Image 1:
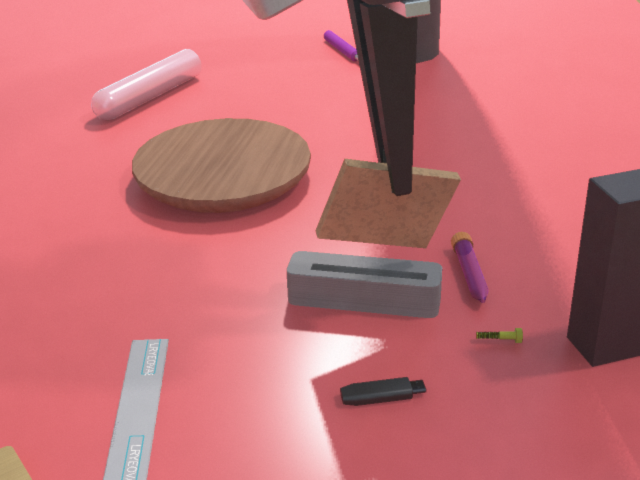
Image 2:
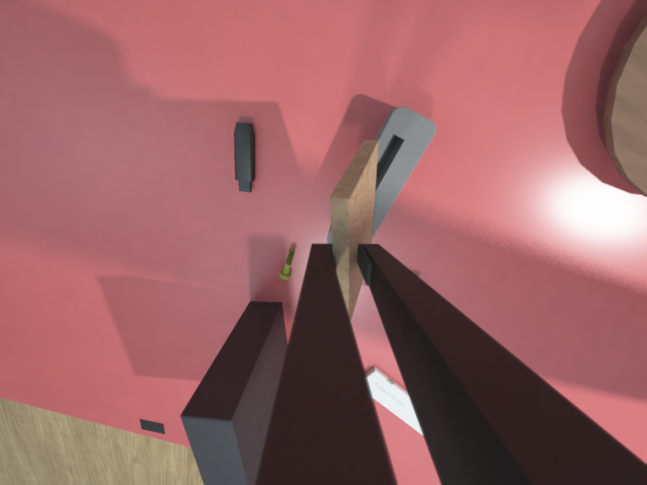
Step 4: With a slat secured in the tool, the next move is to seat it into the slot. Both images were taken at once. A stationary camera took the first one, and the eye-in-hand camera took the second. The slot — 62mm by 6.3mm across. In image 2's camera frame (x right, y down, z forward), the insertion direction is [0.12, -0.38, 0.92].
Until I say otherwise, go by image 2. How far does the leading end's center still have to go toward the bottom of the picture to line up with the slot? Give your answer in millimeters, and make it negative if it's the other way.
-1
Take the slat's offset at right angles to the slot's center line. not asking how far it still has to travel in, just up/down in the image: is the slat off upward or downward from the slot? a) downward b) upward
a
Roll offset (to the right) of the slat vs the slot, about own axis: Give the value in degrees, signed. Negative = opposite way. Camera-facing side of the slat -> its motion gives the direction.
-24.8
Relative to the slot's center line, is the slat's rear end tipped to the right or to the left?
Left
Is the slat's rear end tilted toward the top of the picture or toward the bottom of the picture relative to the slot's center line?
Down
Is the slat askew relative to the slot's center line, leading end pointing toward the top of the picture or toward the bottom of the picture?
Up
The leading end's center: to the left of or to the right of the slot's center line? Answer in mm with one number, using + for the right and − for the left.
-1
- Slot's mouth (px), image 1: (368, 271)
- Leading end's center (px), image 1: (371, 240)
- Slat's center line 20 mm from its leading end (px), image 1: (384, 211)
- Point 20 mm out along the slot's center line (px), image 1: (368, 239)
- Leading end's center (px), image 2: (368, 204)
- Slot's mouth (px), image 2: (368, 192)
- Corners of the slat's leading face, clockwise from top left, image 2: (364, 139), (378, 140), (371, 254), (360, 252)
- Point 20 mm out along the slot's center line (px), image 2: (369, 201)
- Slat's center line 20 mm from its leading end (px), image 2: (358, 228)
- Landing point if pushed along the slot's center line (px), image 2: (367, 194)
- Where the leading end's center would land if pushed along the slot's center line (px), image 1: (371, 271)
